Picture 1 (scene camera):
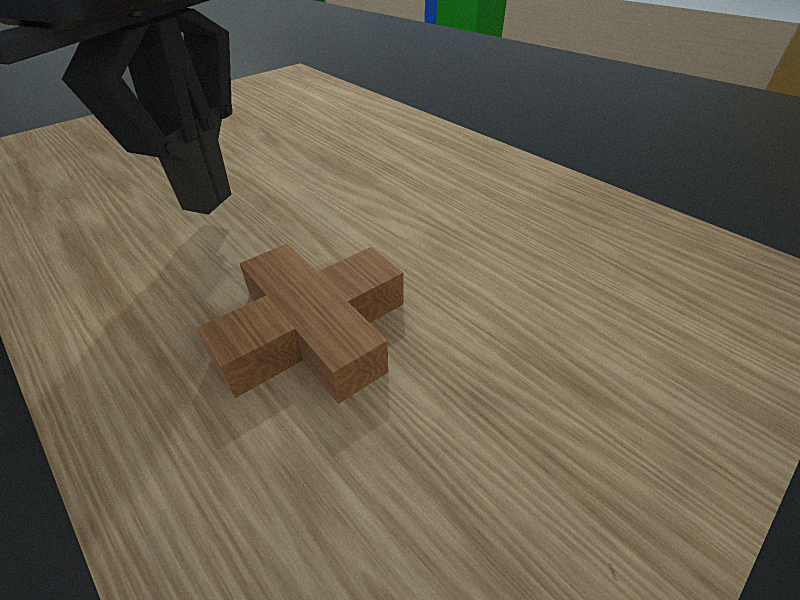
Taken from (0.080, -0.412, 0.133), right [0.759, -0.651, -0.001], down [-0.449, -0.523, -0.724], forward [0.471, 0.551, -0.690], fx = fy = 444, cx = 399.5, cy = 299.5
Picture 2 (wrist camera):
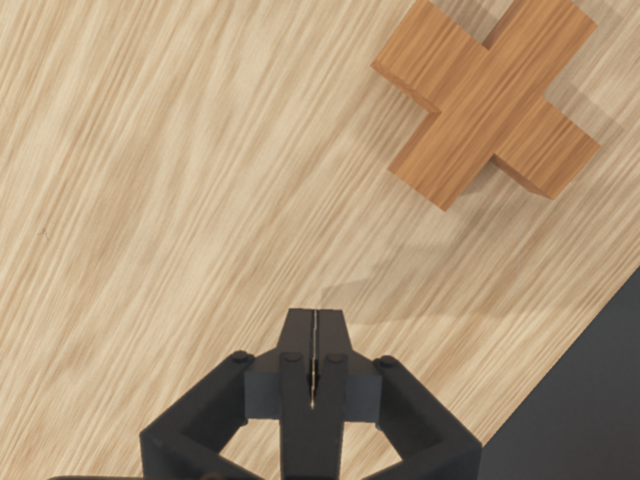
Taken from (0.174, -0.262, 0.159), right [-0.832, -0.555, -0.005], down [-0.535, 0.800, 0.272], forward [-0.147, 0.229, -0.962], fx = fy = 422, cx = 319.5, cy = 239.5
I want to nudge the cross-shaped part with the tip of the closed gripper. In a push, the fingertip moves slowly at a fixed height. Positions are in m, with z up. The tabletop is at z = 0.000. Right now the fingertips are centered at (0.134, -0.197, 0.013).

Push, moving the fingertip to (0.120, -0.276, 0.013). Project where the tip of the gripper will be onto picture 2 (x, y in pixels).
(476, 175)

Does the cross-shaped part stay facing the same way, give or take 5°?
No.

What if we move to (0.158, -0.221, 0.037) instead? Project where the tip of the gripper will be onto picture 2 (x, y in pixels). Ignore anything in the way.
(290, 265)

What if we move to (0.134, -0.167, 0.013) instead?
(272, 385)

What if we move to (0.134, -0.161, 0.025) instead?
(260, 415)
